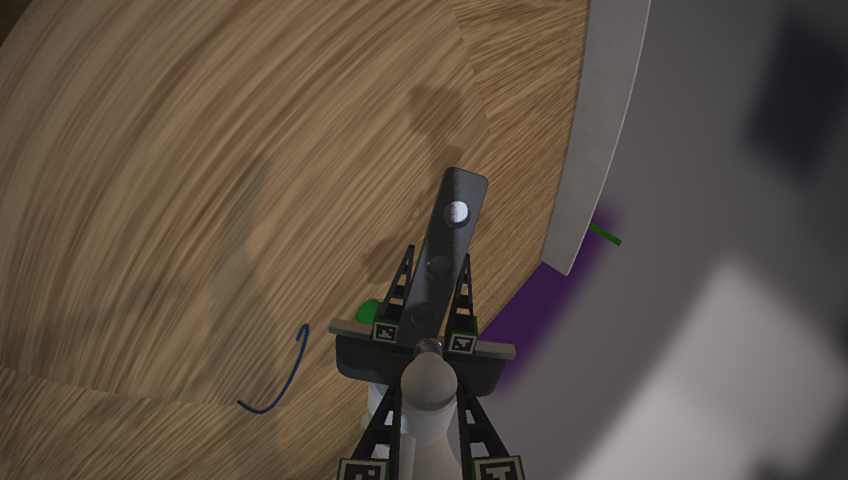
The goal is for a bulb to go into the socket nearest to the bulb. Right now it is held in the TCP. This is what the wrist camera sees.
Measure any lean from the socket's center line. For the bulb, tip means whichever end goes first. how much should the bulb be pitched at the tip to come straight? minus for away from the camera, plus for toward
-2.3°

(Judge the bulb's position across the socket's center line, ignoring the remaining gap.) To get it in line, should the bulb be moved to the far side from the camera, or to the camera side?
To the camera side, 5.1 mm.

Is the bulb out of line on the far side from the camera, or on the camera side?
On the far side from the camera, 5.1 mm.

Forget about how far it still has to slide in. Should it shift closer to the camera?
Yes

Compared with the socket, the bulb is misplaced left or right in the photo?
Right
